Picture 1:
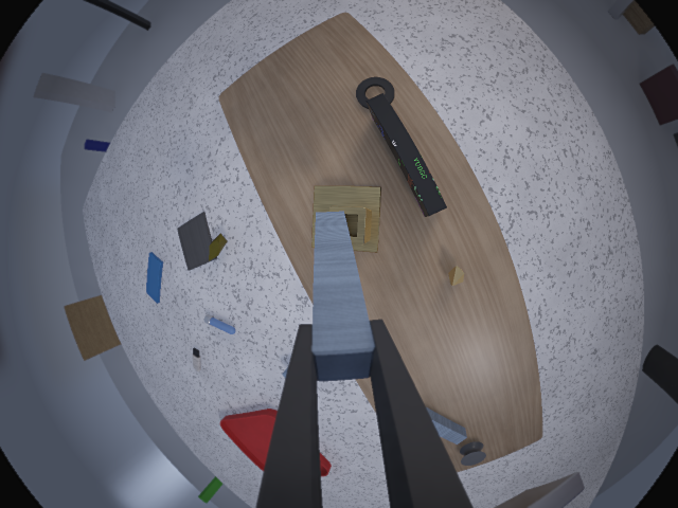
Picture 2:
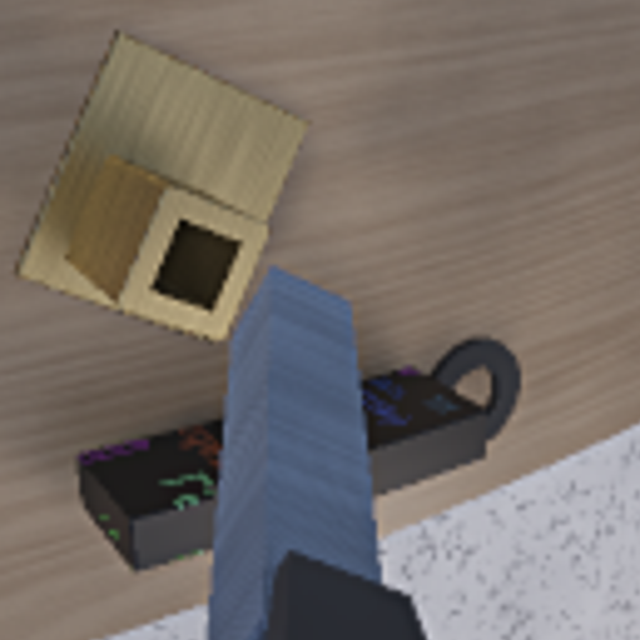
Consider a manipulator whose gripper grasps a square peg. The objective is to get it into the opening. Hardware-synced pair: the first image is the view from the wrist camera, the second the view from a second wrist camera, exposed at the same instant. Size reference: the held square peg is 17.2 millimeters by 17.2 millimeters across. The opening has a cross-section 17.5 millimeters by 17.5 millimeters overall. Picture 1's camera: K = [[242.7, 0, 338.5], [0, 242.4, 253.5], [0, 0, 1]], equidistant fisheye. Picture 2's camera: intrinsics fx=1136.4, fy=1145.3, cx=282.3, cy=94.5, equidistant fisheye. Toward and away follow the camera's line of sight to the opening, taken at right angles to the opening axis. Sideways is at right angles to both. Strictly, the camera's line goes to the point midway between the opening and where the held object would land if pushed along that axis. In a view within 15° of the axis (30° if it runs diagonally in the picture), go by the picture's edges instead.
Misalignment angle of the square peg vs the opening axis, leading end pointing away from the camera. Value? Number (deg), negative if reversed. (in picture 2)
+20

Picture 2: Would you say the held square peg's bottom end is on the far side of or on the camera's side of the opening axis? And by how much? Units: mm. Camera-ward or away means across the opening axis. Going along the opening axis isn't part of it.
far side, 1.1 mm

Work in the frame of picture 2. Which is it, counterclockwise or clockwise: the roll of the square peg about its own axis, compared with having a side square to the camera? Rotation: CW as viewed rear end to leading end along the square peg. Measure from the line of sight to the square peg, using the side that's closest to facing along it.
clockwise

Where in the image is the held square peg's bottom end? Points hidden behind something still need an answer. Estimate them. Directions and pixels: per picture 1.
[330, 223]

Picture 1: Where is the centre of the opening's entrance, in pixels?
[346, 225]

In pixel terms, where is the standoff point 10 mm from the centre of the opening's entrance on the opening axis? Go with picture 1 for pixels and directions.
[343, 225]

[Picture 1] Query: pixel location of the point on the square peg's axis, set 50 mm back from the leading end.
[334, 270]

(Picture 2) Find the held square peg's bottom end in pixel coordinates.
[290, 316]

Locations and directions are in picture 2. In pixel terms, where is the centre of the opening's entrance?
[196, 266]

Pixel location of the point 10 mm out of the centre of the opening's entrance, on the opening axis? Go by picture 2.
[216, 279]

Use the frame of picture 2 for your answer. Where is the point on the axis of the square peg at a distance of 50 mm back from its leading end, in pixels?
[292, 461]

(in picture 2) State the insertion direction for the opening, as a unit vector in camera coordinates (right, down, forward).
[-0.49, -0.15, 0.86]

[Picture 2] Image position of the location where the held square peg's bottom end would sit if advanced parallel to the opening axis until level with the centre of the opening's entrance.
[204, 262]

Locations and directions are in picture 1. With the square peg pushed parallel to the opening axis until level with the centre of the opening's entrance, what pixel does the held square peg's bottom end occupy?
[344, 223]

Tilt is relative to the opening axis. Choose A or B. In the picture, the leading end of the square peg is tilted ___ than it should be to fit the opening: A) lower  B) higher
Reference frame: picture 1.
B

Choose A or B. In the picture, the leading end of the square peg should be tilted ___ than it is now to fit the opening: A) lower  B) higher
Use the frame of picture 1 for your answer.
A

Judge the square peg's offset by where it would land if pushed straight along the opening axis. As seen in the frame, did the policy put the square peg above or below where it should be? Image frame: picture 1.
Above
